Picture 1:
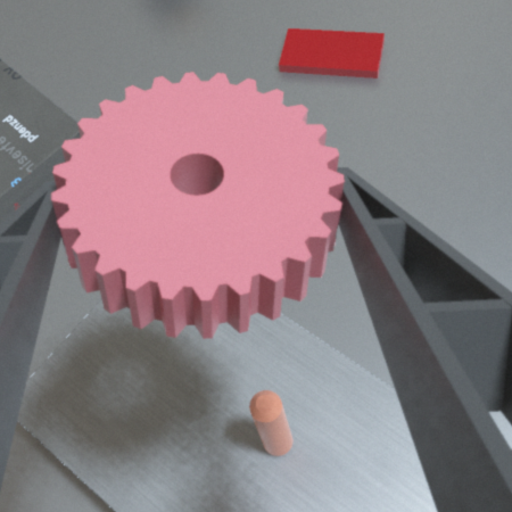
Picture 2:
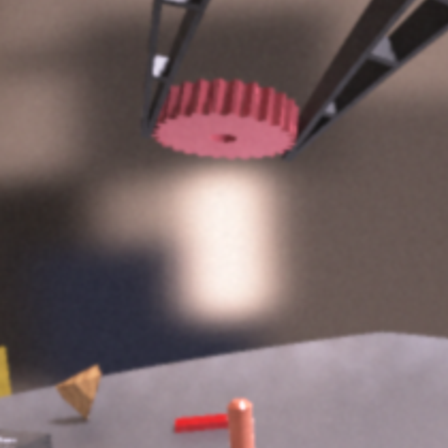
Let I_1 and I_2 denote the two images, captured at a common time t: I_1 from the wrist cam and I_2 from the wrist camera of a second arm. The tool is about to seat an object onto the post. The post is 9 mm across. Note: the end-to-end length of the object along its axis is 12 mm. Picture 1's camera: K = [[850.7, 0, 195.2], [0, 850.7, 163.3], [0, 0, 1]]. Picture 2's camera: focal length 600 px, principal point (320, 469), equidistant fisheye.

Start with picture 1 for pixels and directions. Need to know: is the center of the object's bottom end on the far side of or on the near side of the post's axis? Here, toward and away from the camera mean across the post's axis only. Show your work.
Picture 1: bottom at (199, 215), post at (264, 403)
Picture 2: bottom at (223, 138), post at (238, 400)
Let g be the gap along the axis, d the offset away from picture 1's camera, and s the offset to the right in picture 1
s ≈ 0.0 mm
In picture 1 it looks 34.9 mm out along the axis: 0.36 g + 0.93 d = 34.9
In picture 2 it looks 92.2 mm out along the axis: 0.98 g + 0.18 d + 0.12 s = 92.2
Solving: g = 93.9 mm, d = 1.2 mm
So: Far side

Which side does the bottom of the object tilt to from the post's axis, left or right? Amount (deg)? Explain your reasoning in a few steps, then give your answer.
Bottom at (199, 215)
10 mm back along its center line: (197, 181)
If it were straight, that would be at (188, 185)
The difference has a component of 9.8 px right
At about 5.76 px/mm, that's 9.8 / 5.76 = 1.7 mm
Its top leans asin(1.7 / 10) = 10° that way, so its bottom points left
So: 10° left
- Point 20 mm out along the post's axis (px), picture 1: (254, 375)
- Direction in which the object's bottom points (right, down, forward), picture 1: [0.03, 0.64, 0.77]
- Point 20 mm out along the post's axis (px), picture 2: (235, 345)
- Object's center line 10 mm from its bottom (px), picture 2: (226, 112)
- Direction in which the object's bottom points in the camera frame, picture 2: [-0.08, 0.98, 0.20]
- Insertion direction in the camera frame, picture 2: [0.03, 0.94, 0.33]
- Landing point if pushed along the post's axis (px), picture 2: (236, 399)
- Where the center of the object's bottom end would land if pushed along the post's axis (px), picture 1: (263, 399)

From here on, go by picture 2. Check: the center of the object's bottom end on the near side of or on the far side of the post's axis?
Far side

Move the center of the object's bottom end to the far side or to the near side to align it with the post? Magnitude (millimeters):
1.0 mm to the near side
